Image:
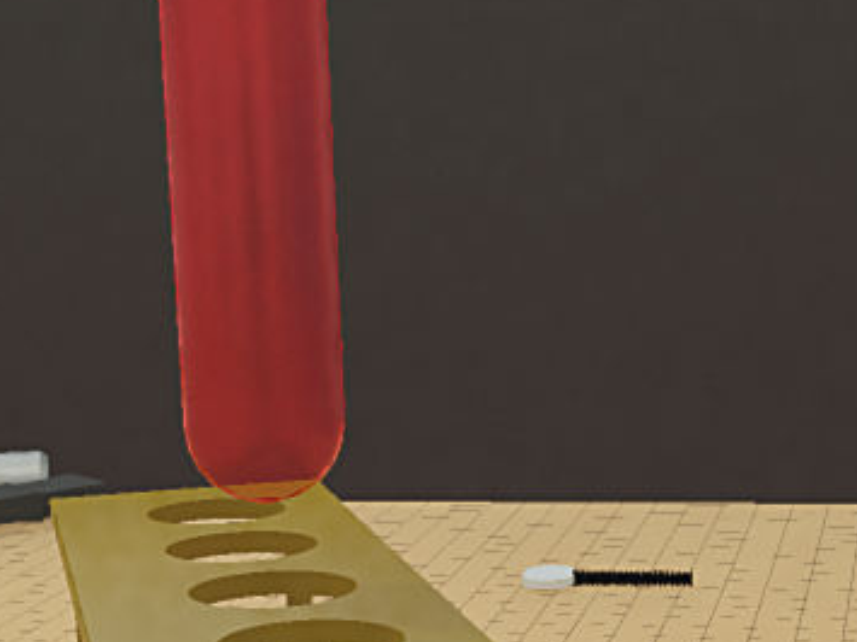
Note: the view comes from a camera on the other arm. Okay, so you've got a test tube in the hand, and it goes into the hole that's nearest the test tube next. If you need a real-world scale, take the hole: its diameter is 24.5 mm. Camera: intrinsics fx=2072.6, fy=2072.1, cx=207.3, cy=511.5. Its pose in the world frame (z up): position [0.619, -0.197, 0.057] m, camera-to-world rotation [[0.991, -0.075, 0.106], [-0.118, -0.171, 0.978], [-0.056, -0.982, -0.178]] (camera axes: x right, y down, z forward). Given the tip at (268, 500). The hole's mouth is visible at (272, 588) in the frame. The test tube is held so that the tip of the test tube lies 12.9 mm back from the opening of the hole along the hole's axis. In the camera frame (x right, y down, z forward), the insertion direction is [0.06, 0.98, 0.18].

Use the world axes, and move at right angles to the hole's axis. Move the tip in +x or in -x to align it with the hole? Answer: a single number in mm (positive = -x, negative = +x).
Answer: 0

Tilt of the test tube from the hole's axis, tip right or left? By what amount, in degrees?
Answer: 0.1 degrees right

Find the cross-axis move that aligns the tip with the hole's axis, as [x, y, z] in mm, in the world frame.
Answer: [-0.1, -0.2, 0.0]

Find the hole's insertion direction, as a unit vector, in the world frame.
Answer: [0.00, 0.00, -1.00]
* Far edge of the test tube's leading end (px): (267, 497)
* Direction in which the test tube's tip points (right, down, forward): [0.06, 0.98, 0.18]
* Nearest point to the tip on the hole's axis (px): (267, 500)
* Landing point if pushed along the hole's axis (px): (272, 588)
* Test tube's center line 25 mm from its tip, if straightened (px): (259, 325)
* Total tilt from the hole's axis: 0.1 degrees
